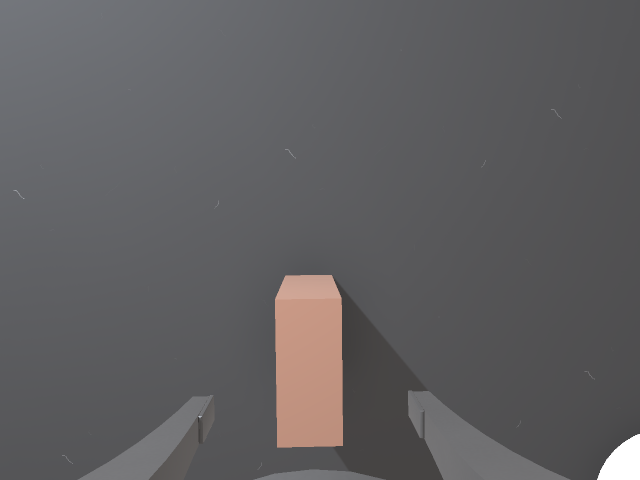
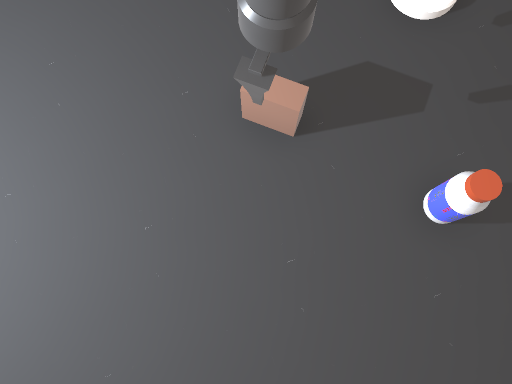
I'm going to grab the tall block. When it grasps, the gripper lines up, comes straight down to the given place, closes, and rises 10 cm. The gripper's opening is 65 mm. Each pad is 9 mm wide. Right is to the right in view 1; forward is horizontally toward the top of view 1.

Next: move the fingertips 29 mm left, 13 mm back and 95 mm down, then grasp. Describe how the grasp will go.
A finger hits the tall block on the way in.
